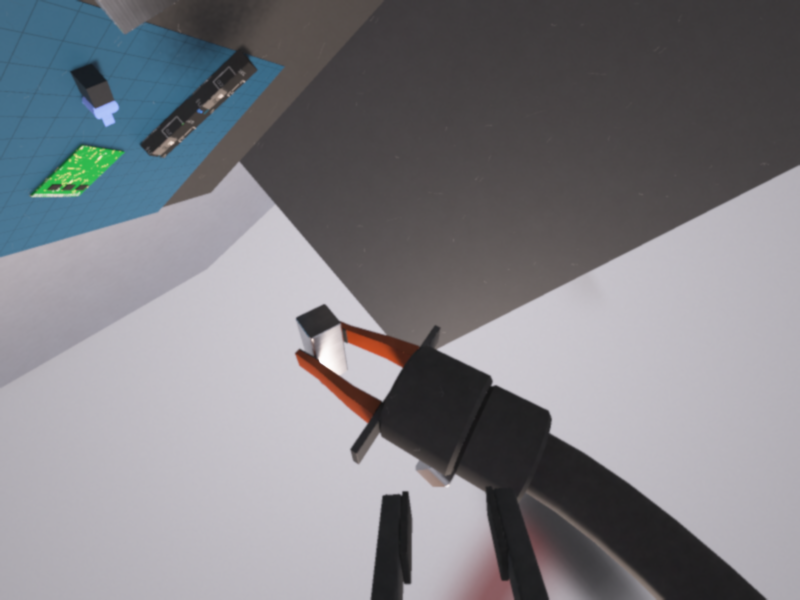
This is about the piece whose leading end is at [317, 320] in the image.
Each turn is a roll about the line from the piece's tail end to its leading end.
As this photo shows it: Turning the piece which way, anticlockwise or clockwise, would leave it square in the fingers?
anticlockwise
